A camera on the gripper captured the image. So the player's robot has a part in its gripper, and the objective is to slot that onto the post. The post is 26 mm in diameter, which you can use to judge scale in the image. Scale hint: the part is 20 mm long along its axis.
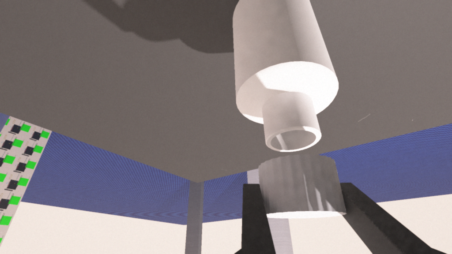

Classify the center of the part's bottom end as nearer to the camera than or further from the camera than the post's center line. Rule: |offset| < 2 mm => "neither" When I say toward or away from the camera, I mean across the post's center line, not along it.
nearer
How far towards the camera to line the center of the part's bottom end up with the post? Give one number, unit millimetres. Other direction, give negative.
-4.0
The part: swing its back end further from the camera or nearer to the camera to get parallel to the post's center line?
nearer
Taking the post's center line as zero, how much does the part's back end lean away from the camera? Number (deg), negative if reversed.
4
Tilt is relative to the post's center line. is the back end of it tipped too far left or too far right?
left
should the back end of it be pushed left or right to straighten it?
right
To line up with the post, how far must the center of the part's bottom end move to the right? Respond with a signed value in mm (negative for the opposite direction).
1.0
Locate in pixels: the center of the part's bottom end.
(295, 166)
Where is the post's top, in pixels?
(292, 141)
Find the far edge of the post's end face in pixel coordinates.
(294, 151)
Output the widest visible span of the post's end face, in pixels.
54 px
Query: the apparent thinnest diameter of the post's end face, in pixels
23 px
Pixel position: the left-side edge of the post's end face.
(267, 144)
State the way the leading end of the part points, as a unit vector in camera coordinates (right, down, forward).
[0.00, -0.90, 0.44]
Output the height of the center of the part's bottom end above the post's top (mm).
14.1 mm
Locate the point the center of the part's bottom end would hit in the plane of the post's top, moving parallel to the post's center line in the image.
(290, 137)
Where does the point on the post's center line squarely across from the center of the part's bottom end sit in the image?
(298, 168)
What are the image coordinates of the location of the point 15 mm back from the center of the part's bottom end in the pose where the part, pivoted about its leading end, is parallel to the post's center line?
(301, 201)
